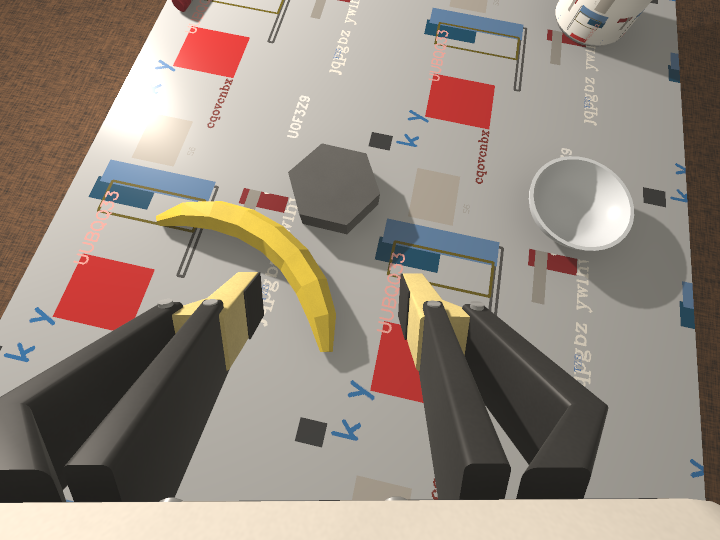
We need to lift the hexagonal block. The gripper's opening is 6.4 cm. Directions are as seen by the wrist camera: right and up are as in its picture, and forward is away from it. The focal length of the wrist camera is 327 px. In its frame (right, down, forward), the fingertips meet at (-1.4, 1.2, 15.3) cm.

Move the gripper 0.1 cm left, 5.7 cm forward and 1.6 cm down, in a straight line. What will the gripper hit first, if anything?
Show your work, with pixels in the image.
Path of the gripper's tip: (331, 294) to (336, 312)
Height above the table: 10.4 cm to 4.5 cm
Nothing is in the way.
Answer: Nothing

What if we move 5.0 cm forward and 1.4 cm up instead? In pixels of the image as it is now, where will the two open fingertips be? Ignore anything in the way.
(286, 266) and (389, 267)

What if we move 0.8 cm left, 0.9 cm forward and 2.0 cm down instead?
(251, 332) and (380, 333)

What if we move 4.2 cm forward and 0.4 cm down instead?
(283, 295) and (390, 295)

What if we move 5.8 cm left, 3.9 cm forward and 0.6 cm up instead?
(183, 278) and (293, 279)

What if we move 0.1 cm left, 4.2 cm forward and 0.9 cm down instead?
(281, 303) and (389, 304)

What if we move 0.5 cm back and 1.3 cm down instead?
(259, 324) and (400, 325)

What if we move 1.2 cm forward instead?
(269, 292) and (396, 293)

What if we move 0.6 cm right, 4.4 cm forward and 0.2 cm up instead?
(293, 285) and (399, 286)
